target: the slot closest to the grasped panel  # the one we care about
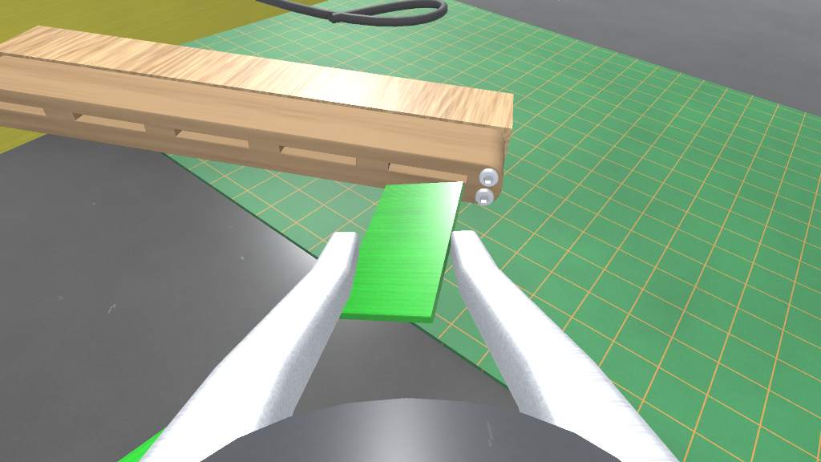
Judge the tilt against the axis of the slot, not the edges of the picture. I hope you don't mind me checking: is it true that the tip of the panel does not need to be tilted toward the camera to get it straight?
Yes

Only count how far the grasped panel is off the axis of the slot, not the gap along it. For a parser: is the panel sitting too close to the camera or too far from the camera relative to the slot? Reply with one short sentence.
It is too far from the camera.

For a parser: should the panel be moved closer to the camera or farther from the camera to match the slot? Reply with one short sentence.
It should be moved closer to the camera.

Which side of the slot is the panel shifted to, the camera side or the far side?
The far side, 2 mm.

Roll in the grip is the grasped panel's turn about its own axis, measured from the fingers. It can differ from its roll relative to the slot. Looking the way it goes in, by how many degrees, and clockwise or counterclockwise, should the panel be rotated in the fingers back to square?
It should be rotated 13° clockwise back to square.

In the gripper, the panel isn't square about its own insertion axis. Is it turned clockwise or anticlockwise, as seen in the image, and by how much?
anticlockwise, 13°

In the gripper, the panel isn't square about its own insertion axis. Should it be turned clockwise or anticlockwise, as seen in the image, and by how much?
clockwise, 13°

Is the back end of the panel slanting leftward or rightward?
It slants leftward.

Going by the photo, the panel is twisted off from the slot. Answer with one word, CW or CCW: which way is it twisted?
CCW

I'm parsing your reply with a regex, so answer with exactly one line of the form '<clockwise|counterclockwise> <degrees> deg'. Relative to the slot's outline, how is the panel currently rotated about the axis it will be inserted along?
counterclockwise 17 deg

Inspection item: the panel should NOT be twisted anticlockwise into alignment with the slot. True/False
True
